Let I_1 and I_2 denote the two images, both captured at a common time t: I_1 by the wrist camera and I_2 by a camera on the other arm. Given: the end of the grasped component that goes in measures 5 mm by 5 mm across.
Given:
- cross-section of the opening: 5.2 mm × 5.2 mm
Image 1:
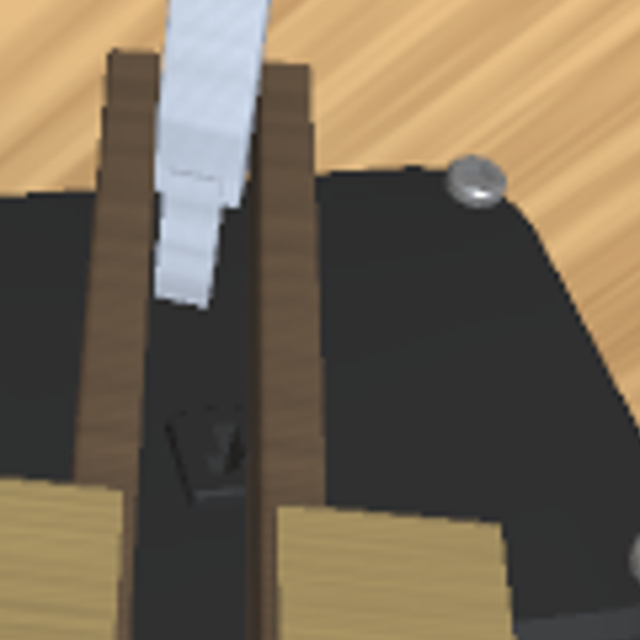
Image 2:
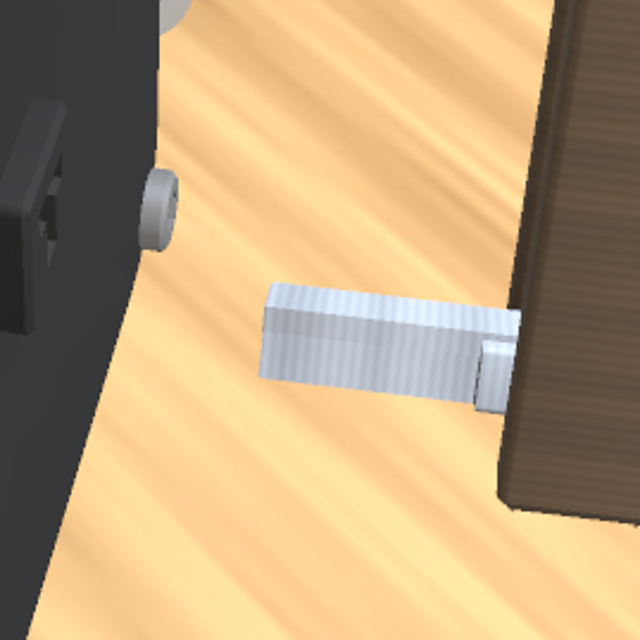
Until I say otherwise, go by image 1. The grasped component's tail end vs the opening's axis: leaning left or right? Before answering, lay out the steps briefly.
Leading end at (185, 282)
30 mm back along its center line: (216, 31)
If it were straight, that would be at (235, 31)
The difference has a component of 19.1 px left
At about 12.38 px/mm, that's 19.1 / 12.38 = 1.5 mm
Its tail end leans asin(1.5 / 30) = 3° that way, so its leading end points right
Answer: Left

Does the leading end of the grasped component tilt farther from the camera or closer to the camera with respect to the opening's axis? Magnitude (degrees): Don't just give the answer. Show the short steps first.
If it were straight, the grasped component would be seen about 44° from end-on
It's seen about 43° from end-on
Its tail end leans 44 - 43 = 1° closer to the camera, so its leading end points farther from the camera
Answer: Farther, 1°

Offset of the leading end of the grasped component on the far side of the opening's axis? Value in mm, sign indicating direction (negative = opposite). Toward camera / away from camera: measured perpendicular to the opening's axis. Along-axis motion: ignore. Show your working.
Image 1: leading end at (185, 282), opening at (231, 447)
Image 2: leading end at (263, 333), opening at (51, 219)
Let g be the gap along the axis, d the offset away from image 1's camera, and s the offset to the right in image 1
s ≈ -7.2 mm
In image 1 it looks 13.2 mm out along the axis: 0.64 g + 0.77 d + 0.02 s = 13.2
In image 2 it looks 13.3 mm out along the axis: 0.98 g + 0.06 d - 0.17 s = 13.3
Solving: g = 11.9 mm, d = 7.5 mm
Answer: 7.5

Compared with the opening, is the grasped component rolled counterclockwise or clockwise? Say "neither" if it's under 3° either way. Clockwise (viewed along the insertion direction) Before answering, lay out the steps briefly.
Across its leading end, its midline runs from (159, 276) to (212, 289)
Matched to the opening, that would run from (159, 285) to (211, 279)
So it's rolled about 26° clockwise
Answer: Clockwise

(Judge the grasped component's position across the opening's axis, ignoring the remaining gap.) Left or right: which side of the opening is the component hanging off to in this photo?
left

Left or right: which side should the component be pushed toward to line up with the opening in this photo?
right
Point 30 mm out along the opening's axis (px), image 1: (287, 216)
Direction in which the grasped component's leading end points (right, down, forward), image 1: [-0.02, 0.76, 0.65]
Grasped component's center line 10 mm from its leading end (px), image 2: (431, 353)
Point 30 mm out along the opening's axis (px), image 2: (591, 300)
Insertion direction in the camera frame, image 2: [-0.98, -0.15, 0.08]
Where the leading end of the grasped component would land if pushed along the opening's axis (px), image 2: (68, 303)
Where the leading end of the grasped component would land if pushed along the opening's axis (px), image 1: (168, 367)

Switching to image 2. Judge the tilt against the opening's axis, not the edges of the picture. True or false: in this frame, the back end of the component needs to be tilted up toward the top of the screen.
False

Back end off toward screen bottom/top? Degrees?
Toward screen top, 2°
